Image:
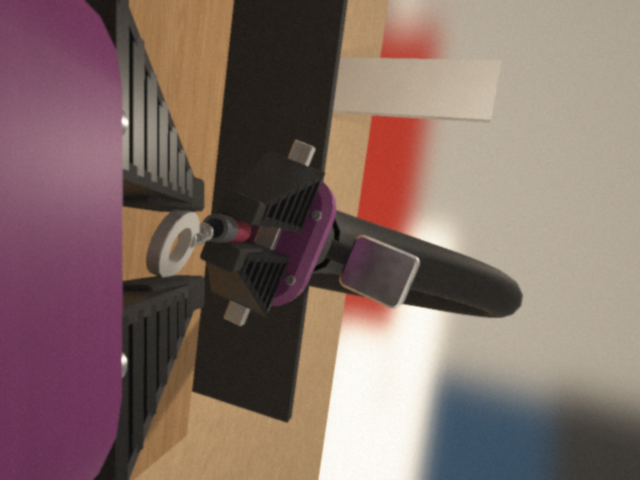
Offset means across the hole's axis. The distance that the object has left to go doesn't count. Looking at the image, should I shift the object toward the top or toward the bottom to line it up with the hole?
Shift it toward the top of the image.

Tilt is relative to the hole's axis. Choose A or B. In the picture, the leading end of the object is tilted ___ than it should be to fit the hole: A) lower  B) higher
B

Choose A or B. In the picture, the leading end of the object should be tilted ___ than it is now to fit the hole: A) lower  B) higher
A
